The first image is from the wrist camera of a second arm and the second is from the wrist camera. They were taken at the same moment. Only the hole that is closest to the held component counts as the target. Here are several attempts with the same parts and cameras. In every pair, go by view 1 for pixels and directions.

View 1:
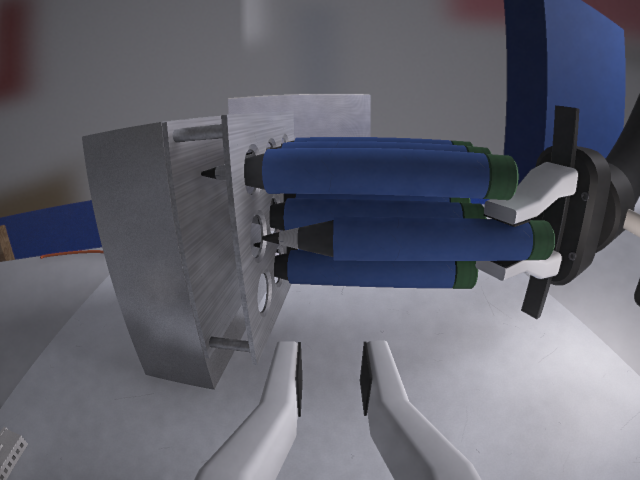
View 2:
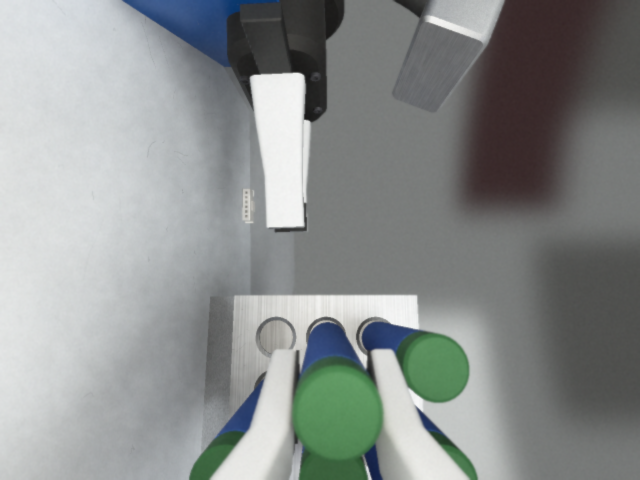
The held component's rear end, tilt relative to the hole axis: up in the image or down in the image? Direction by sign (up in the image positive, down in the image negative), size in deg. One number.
1
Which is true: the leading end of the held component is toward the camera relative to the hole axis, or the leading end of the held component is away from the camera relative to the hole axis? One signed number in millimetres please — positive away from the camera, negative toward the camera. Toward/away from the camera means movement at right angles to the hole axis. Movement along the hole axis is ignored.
-2.0
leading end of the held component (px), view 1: [262, 238]

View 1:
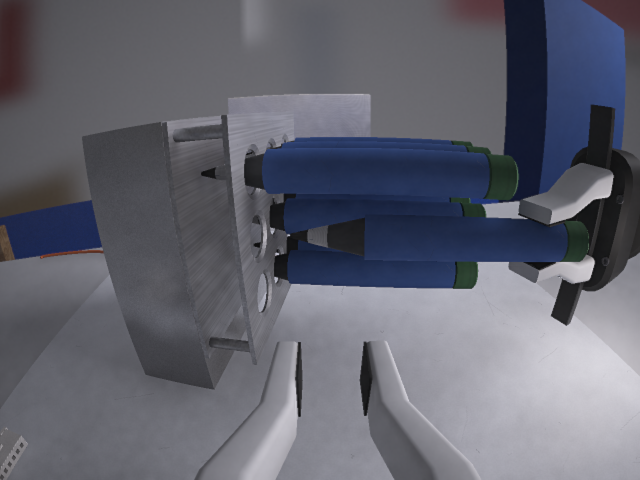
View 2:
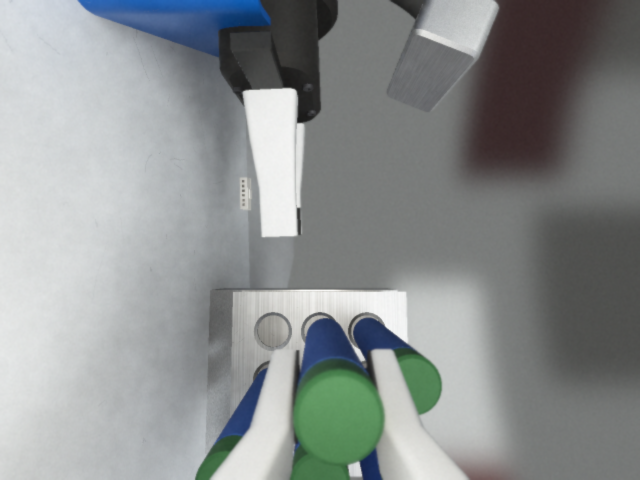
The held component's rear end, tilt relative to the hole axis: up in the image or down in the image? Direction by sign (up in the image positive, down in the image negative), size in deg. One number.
0
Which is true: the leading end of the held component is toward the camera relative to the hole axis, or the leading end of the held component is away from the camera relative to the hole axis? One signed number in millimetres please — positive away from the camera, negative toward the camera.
-4.2
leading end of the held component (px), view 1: [290, 235]
